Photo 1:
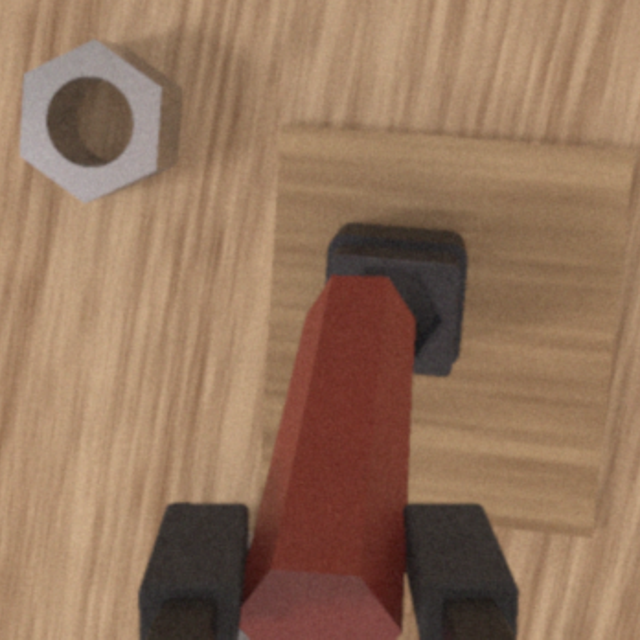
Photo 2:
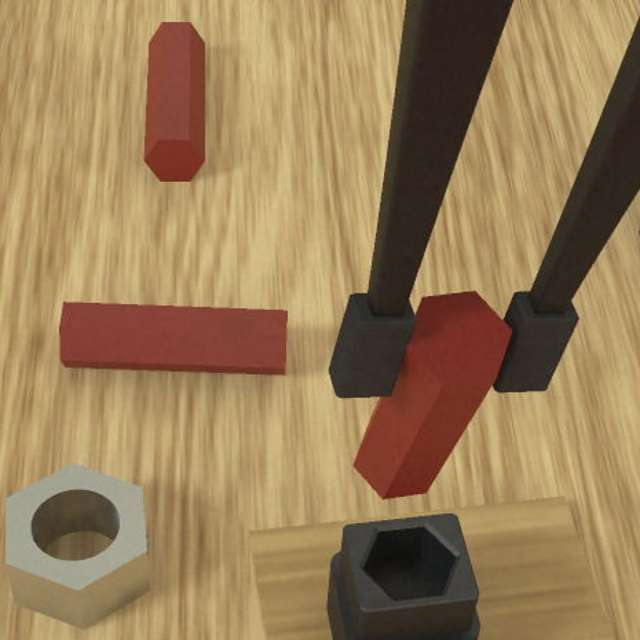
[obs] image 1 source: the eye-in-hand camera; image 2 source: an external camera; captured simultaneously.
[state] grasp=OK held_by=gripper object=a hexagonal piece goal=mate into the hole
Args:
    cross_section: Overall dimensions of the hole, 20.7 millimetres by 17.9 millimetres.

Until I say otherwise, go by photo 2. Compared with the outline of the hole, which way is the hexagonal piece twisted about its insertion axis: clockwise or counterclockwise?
It's twisted counterclockwise.
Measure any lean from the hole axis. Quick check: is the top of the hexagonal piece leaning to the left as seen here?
No.
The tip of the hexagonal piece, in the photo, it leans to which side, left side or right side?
left
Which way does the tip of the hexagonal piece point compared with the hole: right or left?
Left
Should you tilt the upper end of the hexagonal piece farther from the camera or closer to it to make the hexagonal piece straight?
farther
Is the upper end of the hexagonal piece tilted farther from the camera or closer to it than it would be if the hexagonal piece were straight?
closer
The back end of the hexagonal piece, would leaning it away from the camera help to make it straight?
Yes
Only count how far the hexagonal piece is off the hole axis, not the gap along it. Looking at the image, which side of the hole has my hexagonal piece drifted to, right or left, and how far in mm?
Left, 6.0 mm
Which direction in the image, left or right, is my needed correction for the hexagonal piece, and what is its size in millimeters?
Right, 6.0 mm
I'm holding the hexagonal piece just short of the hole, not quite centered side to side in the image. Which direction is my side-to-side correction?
Rightward.
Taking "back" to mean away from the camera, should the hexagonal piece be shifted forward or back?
forward
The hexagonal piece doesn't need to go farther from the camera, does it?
No, it doesn't.
